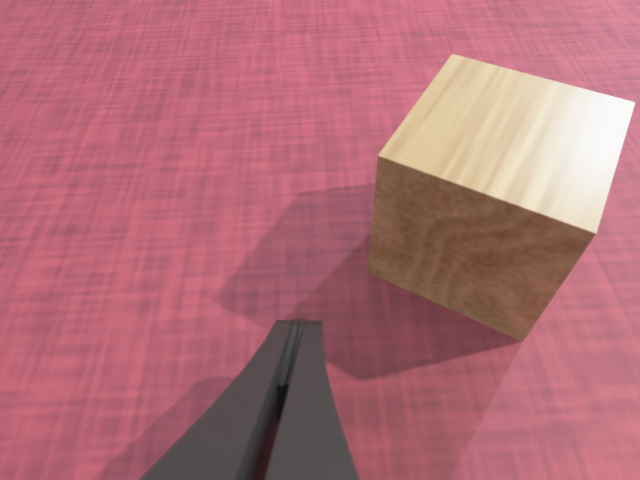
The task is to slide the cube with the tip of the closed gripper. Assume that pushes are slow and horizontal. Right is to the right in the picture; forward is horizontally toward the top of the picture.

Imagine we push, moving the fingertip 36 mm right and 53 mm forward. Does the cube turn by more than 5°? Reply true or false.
true
